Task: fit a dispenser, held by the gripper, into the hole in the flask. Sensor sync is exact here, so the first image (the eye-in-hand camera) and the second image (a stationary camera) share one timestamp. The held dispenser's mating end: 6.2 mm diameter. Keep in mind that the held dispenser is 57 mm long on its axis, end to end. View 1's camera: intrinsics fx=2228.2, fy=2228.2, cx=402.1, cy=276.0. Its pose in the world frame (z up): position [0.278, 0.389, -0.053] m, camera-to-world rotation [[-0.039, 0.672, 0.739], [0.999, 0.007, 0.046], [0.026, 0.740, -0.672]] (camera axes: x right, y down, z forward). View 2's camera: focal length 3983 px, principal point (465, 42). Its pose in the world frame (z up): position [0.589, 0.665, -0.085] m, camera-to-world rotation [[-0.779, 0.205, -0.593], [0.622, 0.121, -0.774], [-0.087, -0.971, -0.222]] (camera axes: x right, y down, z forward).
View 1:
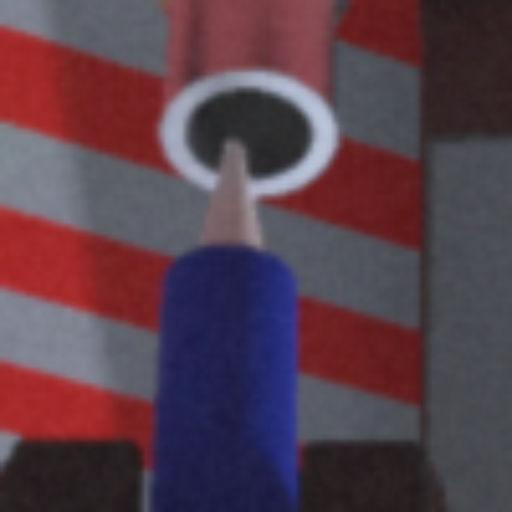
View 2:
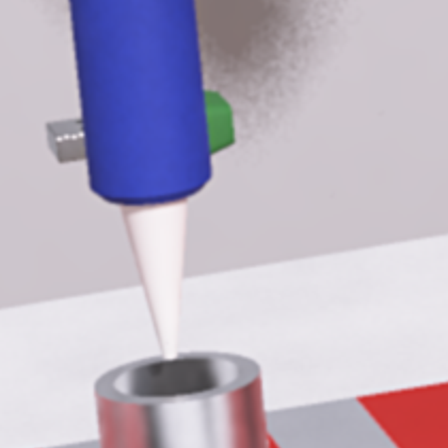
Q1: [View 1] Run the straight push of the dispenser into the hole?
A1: Yes. It's lined up and straight, so slide it straight in.
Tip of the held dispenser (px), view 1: (233, 146)
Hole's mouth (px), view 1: (248, 135)
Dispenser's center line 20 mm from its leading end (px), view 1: (228, 327)
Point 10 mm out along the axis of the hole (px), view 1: (246, 221)
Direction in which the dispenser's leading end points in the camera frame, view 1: [-0.03, -0.74, 0.67]
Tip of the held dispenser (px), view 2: (169, 356)
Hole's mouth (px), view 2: (177, 377)
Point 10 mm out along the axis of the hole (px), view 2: (165, 267)
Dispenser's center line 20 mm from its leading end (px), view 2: (146, 136)
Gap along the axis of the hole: 1.6 mm
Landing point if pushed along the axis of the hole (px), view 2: (171, 373)
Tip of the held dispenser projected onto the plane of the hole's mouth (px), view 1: (234, 132)
